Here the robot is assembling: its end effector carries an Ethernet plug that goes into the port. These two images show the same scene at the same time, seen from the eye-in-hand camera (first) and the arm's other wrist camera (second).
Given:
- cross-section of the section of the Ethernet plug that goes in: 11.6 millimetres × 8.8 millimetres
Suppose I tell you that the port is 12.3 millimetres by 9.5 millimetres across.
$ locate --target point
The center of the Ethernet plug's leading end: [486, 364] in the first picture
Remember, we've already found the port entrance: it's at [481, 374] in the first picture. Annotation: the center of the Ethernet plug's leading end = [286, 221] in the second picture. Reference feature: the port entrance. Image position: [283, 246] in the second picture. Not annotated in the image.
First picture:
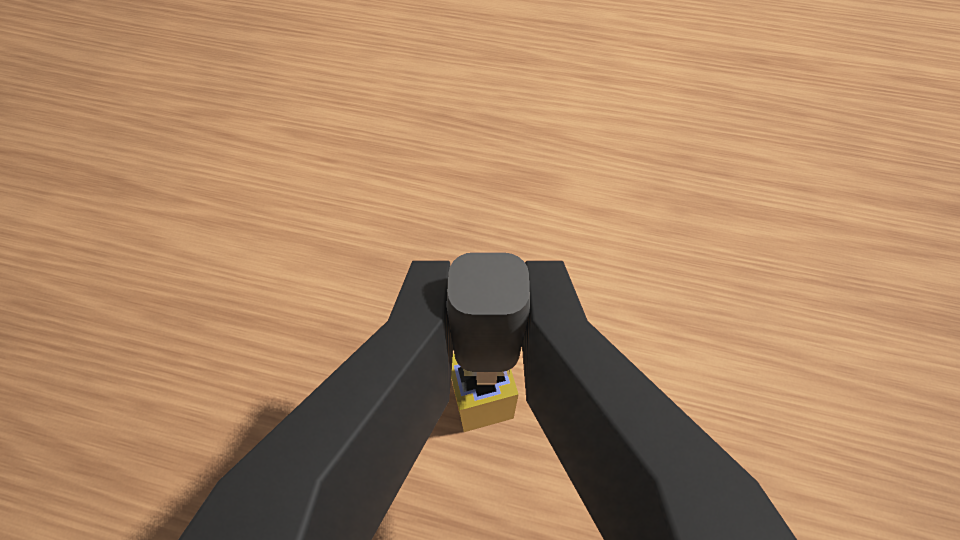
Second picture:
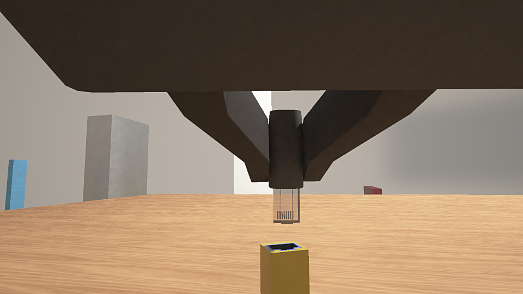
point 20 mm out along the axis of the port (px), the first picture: [480, 349]
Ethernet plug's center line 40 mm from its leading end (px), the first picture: [488, 303]
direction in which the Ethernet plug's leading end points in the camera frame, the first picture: [-0.01, 0.46, 0.89]
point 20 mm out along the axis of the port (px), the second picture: [282, 200]
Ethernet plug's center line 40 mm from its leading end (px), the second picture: [285, 132]
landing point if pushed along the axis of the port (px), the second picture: [286, 246]
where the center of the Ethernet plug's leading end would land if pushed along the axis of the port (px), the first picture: [486, 376]

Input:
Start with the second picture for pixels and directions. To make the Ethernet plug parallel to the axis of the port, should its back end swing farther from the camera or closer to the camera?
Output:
farther

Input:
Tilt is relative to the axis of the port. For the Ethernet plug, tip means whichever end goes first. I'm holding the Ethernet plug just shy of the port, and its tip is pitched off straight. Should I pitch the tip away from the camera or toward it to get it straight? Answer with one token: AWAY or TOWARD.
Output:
TOWARD

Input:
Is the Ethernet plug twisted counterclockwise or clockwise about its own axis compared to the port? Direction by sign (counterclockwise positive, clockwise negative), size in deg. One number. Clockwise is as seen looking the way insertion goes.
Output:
-15

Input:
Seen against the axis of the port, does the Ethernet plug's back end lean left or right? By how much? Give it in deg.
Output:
right, 1 degree

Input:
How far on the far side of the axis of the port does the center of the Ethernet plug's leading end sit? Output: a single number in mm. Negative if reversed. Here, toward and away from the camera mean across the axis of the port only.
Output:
0

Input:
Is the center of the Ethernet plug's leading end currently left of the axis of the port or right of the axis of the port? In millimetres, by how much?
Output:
right, 1 mm

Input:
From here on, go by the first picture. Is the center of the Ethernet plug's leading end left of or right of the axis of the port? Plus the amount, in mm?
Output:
right, 1 mm
